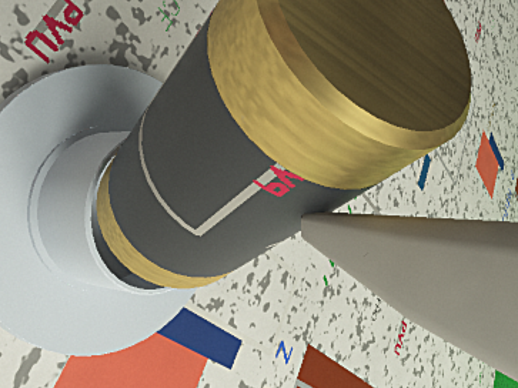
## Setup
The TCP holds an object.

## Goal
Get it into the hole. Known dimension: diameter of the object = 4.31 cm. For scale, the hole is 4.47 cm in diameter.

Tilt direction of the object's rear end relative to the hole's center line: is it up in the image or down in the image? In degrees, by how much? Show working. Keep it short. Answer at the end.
Leading end at [178, 211]
50 mm back along its center line: [267, 127]
If it were straight, that would be at [332, 221]
The difference has a component of 85.4 px up in the image
At about 4.69 px/mm, that's 85.4 / 4.69 = 18.2 mm
Its rear end leans asin(18.2 / 50) = 21° that way, so its leading end points down in the image
Answer: Up, 21°
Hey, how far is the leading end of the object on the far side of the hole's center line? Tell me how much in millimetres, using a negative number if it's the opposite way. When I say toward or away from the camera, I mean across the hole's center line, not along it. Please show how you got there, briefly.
Leading end at [178, 211], hole at [161, 211]
Gap along the axis ≈ 12.4 mm
Pushed straight in, it lands at [148, 209]
Its miss has a component of 13.1 px toward the camera
Scale that way ≈ 2.85 px/mm
Offset = 13.1 / 2.85 = 4.6 mm
Answer: -4.6
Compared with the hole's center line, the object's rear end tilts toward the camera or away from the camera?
Toward
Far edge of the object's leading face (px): [242, 207]
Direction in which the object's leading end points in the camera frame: [-0.57, 0.40, 0.72]
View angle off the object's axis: 29°
